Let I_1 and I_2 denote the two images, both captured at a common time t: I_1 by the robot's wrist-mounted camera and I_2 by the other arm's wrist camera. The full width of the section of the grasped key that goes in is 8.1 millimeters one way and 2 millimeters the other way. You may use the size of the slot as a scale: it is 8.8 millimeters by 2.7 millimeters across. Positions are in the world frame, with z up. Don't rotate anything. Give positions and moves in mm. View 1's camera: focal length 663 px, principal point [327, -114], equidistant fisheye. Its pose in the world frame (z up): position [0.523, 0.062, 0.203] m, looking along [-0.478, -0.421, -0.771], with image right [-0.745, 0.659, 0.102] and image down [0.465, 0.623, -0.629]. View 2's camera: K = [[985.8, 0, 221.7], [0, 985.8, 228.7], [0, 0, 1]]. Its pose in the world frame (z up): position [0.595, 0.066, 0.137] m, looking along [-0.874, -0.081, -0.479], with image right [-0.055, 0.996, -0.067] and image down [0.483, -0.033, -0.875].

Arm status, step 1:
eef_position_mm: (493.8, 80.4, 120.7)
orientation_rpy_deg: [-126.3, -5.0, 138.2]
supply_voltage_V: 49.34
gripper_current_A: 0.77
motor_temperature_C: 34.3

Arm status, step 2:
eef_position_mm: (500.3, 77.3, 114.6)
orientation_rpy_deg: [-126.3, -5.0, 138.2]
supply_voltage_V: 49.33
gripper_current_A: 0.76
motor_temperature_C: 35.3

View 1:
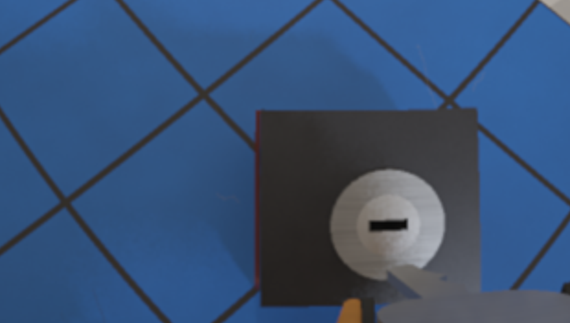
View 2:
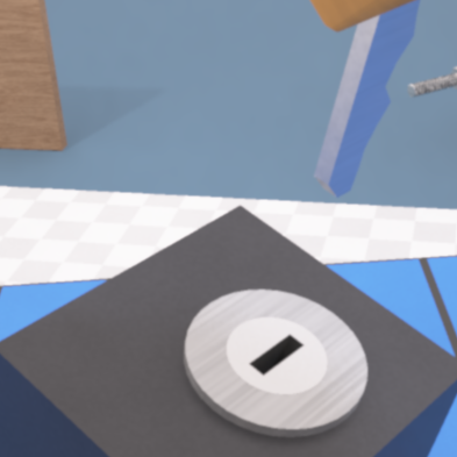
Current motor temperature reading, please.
35.3 C
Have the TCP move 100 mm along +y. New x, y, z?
(500.3, 177.3, 114.6)
